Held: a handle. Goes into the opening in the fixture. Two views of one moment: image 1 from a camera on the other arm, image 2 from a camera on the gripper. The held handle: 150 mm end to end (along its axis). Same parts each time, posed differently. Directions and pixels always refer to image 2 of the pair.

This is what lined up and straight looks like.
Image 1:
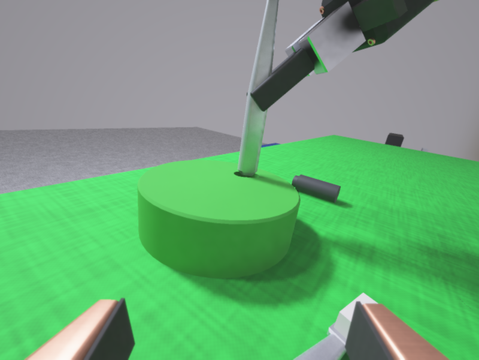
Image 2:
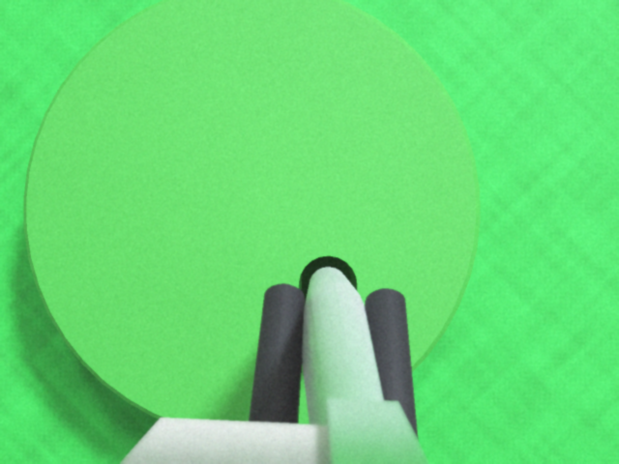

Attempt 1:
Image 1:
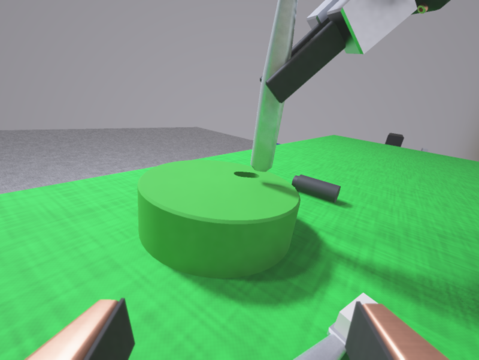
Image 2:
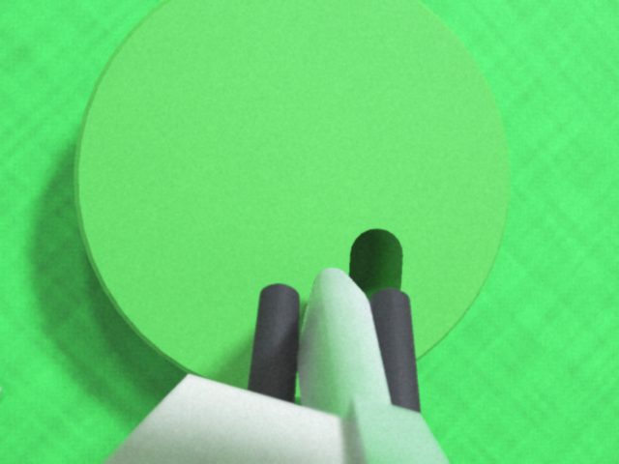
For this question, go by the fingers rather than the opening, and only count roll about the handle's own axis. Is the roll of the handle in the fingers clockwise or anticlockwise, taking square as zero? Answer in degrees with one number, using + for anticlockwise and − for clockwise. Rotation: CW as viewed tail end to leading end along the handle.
-13
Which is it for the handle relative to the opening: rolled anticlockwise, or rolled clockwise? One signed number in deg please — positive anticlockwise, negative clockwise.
-13
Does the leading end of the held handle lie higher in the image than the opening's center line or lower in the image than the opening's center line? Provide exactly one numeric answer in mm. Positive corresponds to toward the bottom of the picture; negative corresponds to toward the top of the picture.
6.3
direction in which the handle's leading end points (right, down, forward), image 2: [0.01, 0.02, 1.00]

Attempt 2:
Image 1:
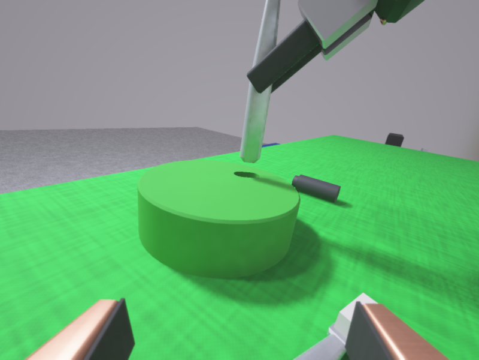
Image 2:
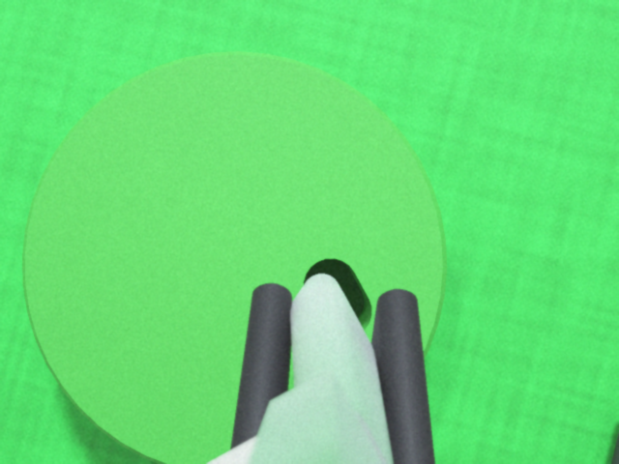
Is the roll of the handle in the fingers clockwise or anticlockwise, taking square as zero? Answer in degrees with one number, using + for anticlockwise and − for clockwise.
31
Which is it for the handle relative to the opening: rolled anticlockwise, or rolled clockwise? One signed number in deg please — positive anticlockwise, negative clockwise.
0
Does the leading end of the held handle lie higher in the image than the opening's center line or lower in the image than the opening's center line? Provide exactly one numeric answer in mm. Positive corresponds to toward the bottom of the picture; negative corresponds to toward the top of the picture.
1.1
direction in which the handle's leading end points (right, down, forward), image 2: [0.02, 0.04, 1.00]

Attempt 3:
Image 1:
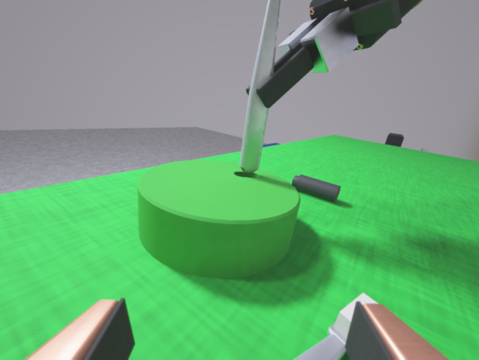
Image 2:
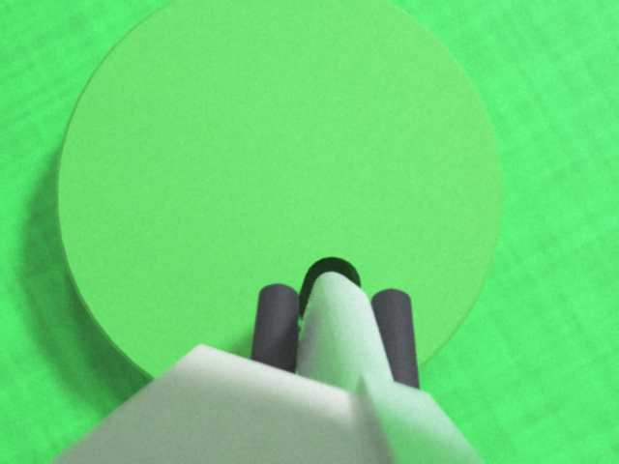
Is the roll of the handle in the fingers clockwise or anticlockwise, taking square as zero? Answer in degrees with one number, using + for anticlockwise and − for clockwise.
-15
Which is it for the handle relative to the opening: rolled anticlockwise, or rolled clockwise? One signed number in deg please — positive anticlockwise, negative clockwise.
0
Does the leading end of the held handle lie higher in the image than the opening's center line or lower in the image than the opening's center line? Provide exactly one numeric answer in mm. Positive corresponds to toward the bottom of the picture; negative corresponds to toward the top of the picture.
1.0
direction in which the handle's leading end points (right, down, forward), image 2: [0.01, 0.03, 1.00]

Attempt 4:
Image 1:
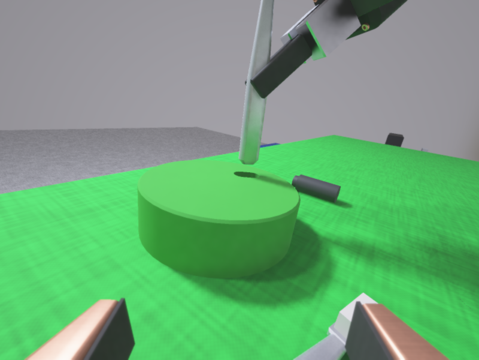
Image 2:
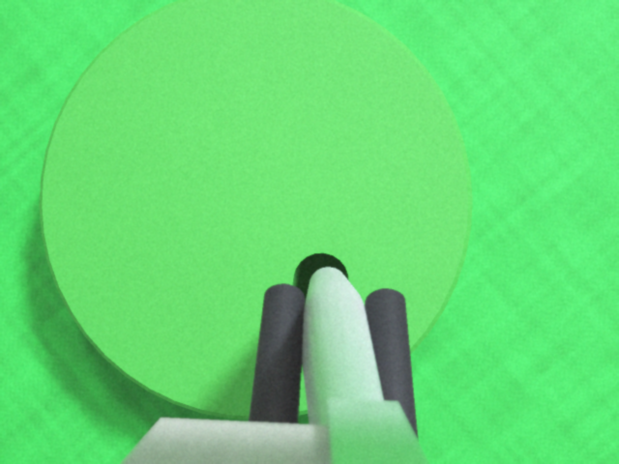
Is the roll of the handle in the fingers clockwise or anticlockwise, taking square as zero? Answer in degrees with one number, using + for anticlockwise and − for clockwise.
0
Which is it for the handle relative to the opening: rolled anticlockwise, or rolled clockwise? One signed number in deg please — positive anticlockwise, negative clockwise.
4
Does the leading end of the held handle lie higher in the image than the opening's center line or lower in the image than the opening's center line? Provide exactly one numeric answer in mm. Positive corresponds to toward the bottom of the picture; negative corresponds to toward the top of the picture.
0.4
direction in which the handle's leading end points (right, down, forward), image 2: [0.01, 0.02, 1.00]

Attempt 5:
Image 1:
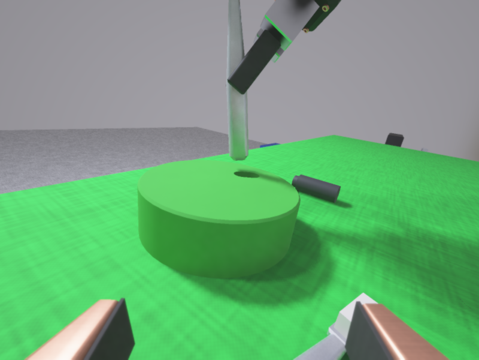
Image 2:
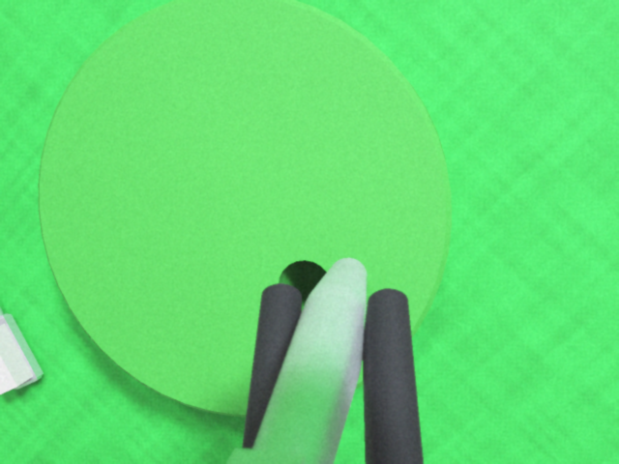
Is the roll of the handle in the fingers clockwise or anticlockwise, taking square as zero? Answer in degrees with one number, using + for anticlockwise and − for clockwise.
0
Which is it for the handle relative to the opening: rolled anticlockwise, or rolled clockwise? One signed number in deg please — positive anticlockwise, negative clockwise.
-1
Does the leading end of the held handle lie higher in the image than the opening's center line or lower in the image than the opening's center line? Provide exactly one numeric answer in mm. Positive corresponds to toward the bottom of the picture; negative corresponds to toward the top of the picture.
-5.9
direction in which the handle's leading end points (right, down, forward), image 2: [0.10, -0.03, 0.99]
